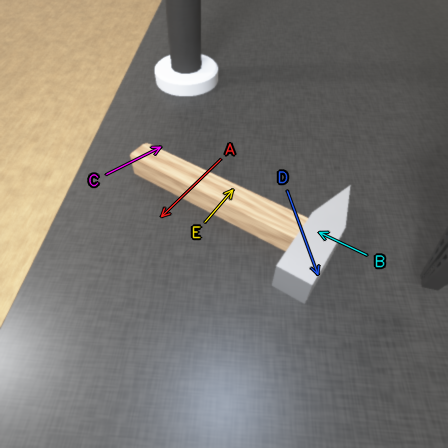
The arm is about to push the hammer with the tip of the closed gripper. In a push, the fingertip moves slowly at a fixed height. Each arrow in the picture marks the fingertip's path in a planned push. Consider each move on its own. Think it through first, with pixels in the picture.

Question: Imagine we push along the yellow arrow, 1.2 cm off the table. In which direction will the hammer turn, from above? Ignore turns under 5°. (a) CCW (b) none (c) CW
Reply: Center of mass: (304, 239)
Path: (205, 222) to (232, 190)
Looking along the push, its line passes 8.7 cm left of the center of mass.
Pushing on the left turns it clockwise.
Answer: c

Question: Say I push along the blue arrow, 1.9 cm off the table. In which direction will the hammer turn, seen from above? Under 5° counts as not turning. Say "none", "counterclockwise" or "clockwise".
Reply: Center of mass: (304, 239)
Path: (287, 190) to (317, 274)
Looking along the push, its line passes 0.1 cm right of the center of mass.
The fingertip meets that side 42° from head-on, so it slides along it, and the force ends up right of the center of mass.
That turns it counterclockwise.
Answer: counterclockwise

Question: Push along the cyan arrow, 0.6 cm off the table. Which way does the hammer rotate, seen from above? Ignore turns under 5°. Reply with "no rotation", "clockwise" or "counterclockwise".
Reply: Center of mass: (304, 239)
Path: (366, 255) to (319, 232)
Looking along the push, its line passes 2.2 cm right of the center of mass.
Pushing on the right turns it counterclockwise.
Answer: counterclockwise

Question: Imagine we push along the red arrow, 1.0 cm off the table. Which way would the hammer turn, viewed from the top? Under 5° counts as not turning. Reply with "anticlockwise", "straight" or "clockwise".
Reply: Center of mass: (304, 239)
Path: (220, 159) to (161, 216)
Looking along the push, its line passes 12.5 cm right of the center of mass.
Pushing on the right turns it counterclockwise.
Answer: anticlockwise
